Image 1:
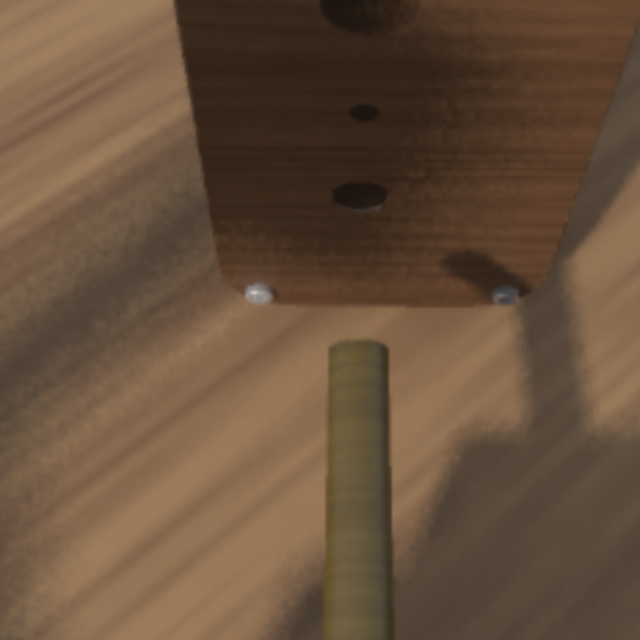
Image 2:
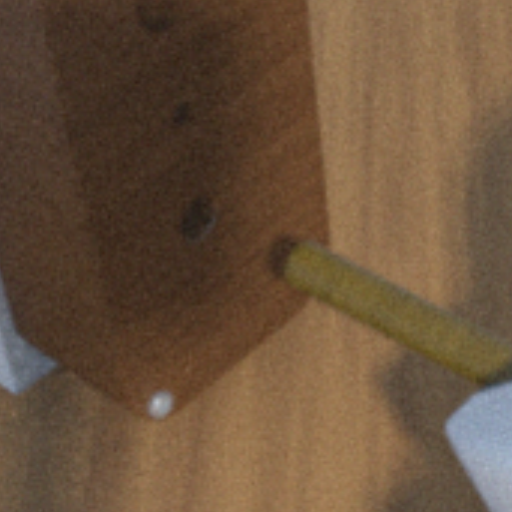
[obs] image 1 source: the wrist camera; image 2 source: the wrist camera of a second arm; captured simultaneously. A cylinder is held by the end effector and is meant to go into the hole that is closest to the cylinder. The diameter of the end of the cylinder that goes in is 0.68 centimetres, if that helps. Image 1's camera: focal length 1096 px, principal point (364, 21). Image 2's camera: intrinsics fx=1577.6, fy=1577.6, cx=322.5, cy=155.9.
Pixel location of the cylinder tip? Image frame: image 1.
(358, 350)
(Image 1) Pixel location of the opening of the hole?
(360, 197)
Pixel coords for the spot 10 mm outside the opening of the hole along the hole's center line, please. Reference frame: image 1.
(359, 270)
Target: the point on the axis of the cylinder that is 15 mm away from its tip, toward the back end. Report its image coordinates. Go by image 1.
(358, 489)
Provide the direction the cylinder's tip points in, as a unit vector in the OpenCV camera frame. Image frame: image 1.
[0.00, -0.78, 0.63]
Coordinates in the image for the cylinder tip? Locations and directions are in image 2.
(301, 263)
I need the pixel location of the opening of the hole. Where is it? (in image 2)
(199, 219)
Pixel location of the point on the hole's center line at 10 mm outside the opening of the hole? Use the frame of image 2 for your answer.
(248, 245)
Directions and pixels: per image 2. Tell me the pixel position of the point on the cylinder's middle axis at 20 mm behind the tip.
(414, 322)
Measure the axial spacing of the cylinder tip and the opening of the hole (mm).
21
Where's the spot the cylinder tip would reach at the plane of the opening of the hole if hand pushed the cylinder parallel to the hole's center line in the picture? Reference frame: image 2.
(196, 207)
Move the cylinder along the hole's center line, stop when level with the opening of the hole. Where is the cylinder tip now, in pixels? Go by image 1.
(358, 188)
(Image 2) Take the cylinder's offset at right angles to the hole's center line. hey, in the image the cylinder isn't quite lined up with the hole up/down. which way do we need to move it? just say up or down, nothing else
down
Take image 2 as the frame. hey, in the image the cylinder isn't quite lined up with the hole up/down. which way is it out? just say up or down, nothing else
up
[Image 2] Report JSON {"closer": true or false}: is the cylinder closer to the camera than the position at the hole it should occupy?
{"closer": true}
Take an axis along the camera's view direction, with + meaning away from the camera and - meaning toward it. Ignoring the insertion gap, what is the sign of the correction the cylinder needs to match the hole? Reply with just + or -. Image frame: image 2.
+
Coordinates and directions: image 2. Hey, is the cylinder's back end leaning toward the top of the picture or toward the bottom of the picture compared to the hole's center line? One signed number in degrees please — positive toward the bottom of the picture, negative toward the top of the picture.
-0.3
